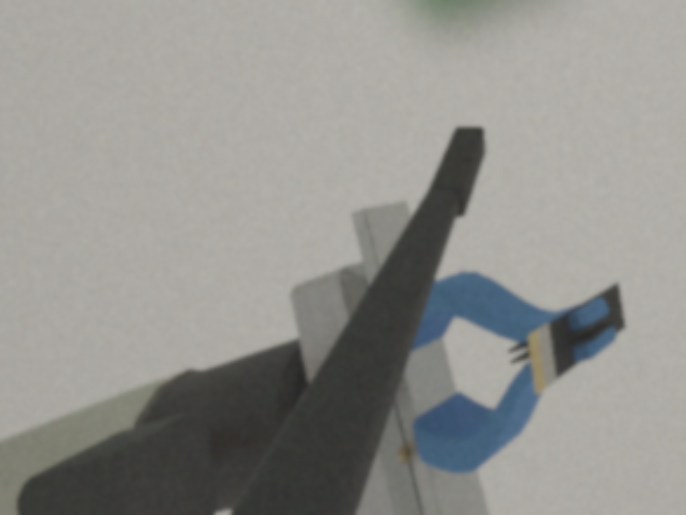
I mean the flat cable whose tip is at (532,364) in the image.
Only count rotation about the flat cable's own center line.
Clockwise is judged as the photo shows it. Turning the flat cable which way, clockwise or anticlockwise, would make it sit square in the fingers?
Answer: Anticlockwise
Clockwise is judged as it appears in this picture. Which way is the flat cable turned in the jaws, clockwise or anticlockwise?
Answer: Clockwise
